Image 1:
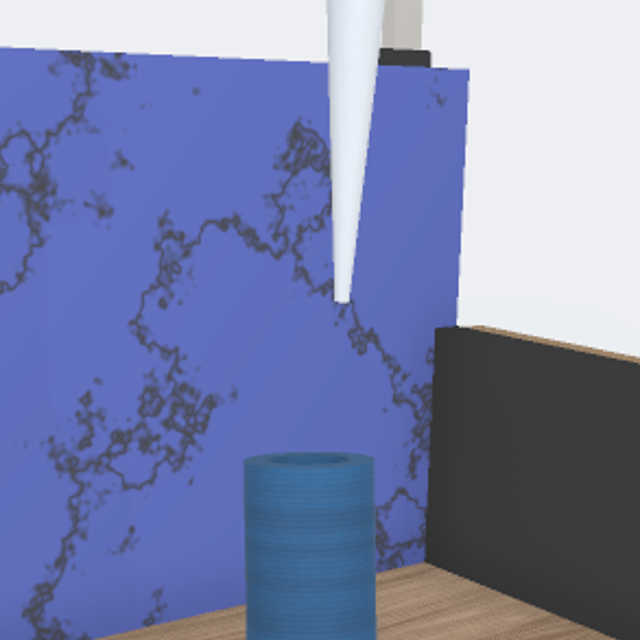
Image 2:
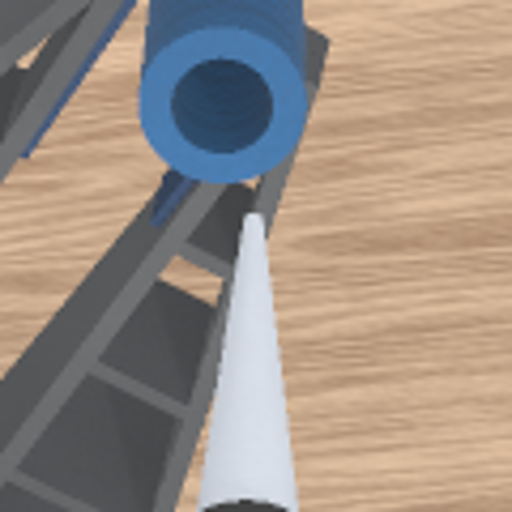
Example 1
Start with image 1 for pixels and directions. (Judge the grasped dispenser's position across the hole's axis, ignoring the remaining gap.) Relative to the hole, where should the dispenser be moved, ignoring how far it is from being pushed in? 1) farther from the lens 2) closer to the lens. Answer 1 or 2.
1
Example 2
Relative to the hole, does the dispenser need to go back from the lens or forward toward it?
Back from the lens, 1.0 mm.
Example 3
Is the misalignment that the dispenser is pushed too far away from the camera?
No
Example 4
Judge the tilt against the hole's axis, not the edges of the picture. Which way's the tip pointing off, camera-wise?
Away from the camera.
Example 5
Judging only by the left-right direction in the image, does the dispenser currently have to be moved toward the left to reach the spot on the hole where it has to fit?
Yes
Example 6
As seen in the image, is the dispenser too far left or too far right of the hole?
Too far right
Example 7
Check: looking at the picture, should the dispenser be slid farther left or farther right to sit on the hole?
Farther left
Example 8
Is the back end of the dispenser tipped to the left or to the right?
right
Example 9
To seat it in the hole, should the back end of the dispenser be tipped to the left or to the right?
left
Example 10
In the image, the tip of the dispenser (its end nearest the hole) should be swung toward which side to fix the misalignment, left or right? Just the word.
right
